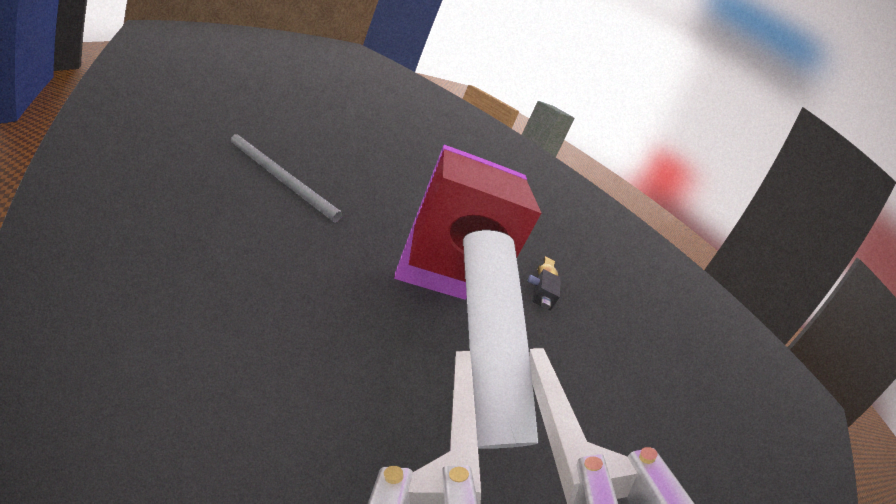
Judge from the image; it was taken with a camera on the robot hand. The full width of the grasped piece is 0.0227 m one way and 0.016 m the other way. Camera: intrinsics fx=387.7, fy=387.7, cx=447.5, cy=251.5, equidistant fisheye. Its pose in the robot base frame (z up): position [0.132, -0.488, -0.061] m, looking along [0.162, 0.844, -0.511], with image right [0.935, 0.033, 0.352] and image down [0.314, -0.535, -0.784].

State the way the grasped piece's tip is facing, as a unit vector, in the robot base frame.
[-0.20, 0.91, 0.36]

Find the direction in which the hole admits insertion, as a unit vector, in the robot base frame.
[-0.03, 1.00, 0.00]

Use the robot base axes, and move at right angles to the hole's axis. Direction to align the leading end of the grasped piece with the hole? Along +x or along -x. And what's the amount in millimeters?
3.9 mm -x

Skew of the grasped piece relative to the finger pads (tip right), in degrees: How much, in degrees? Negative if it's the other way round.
-1

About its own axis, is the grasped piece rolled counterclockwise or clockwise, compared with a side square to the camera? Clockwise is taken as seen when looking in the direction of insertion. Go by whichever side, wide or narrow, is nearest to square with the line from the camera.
clockwise

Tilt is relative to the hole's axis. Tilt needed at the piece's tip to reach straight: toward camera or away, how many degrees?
Away, 23°

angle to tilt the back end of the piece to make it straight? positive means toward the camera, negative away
+23°

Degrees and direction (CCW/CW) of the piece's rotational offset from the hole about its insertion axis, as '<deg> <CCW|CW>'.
2 CCW

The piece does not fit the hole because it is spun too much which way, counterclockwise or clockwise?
counterclockwise

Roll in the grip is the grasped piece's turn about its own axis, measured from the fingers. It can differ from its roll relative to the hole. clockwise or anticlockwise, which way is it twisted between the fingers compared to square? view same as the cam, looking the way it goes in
clockwise

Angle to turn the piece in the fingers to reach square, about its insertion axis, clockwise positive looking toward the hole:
-20°

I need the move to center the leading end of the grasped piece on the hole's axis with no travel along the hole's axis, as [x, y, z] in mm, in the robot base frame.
[-3.9, -0.1, -1.5]

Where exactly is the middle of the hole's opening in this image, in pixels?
(478, 237)

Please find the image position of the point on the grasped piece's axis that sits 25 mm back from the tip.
(494, 294)

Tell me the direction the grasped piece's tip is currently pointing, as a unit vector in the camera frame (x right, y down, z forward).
[-0.03, -0.83, 0.56]

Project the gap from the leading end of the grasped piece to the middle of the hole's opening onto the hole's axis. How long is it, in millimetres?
4.2 mm

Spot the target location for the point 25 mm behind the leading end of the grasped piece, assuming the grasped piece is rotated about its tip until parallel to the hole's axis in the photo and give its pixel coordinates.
(494, 277)

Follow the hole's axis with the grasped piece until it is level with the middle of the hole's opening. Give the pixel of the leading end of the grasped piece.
(488, 237)
